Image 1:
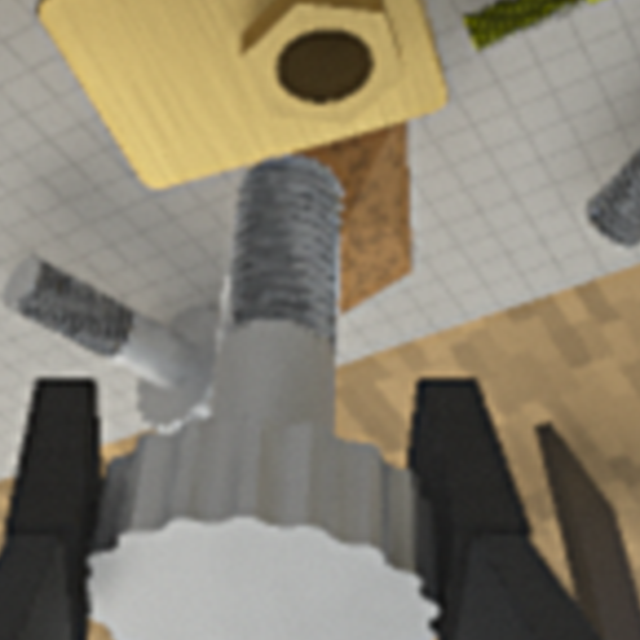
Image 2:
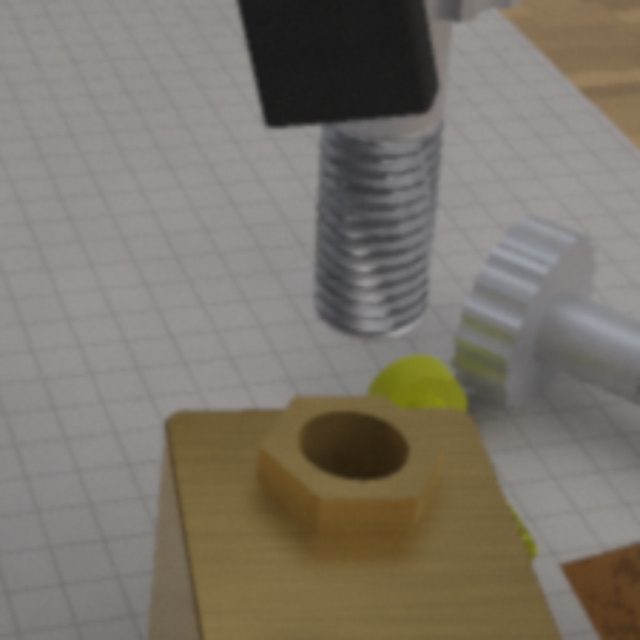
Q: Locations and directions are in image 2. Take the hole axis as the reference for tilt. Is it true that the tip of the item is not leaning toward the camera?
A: Yes

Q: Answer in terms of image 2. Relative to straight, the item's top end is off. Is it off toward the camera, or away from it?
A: toward

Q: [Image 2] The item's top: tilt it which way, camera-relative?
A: Away from the camera.

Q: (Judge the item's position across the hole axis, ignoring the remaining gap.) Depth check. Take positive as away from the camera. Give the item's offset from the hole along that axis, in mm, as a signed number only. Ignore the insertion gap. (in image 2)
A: -9.2

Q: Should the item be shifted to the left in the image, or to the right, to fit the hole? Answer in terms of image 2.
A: It should be shifted to the right.

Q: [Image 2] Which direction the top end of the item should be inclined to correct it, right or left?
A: It should be inclined to the right.

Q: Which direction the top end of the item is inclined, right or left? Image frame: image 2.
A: It is inclined to the left.
